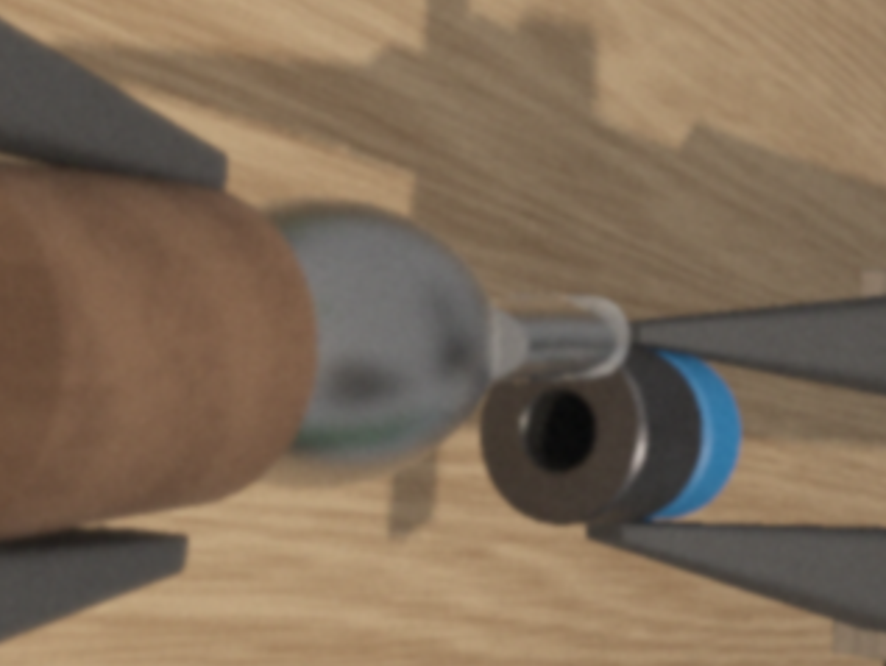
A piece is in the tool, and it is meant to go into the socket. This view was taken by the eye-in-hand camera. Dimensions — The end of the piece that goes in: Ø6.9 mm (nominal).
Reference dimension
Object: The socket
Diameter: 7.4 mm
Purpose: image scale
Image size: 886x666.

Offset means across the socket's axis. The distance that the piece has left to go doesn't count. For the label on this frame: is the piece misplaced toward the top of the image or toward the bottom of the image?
Top
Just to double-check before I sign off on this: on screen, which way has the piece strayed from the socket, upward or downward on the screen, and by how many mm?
Upward, 8.7 mm
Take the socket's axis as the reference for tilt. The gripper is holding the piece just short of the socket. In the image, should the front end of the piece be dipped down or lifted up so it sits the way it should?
down
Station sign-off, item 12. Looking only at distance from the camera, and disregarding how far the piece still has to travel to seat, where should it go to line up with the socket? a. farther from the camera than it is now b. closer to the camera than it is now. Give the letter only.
a
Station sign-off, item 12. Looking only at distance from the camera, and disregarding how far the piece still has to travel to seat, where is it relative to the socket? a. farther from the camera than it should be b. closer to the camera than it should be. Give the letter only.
b
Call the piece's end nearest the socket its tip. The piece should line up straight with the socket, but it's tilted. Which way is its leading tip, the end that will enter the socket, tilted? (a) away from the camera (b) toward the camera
a
